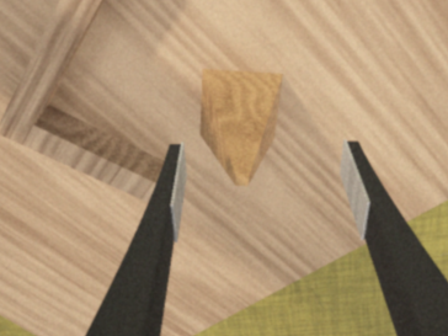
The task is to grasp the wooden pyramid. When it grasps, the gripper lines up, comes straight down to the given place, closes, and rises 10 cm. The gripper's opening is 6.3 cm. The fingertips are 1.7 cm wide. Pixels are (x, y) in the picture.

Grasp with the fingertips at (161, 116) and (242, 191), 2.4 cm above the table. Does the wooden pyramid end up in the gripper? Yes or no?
No
